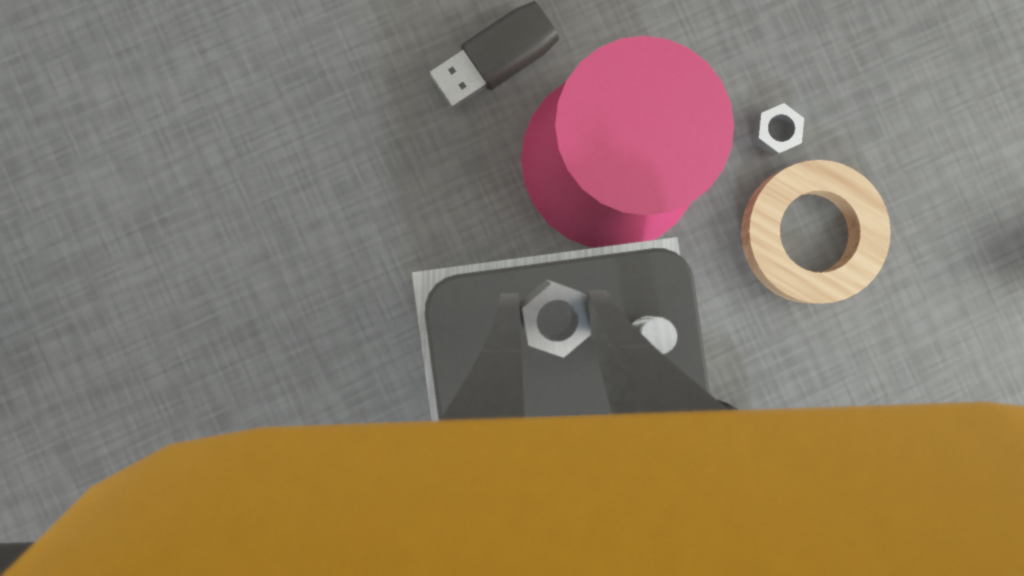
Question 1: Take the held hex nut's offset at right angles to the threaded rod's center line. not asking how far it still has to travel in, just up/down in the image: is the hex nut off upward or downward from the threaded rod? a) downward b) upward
b

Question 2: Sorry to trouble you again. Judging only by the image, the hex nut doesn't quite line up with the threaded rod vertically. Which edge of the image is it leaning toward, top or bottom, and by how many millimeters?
Top, 4.4 mm

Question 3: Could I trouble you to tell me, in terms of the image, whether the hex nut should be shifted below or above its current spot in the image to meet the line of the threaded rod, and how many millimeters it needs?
Below, 4.4 mm

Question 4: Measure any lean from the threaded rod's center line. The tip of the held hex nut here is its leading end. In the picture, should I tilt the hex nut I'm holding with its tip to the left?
No

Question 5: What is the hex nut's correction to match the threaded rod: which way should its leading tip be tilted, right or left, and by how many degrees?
Right, 4 degrees

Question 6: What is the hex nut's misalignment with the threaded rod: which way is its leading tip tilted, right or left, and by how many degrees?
Left, 4 degrees

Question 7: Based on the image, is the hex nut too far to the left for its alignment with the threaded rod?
Yes

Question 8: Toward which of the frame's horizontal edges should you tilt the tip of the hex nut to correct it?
Toward the bottom edge

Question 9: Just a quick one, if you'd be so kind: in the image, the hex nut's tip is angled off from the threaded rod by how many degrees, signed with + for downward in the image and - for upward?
-9°

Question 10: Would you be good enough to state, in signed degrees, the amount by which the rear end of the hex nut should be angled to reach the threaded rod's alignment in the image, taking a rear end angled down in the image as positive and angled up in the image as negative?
-9°
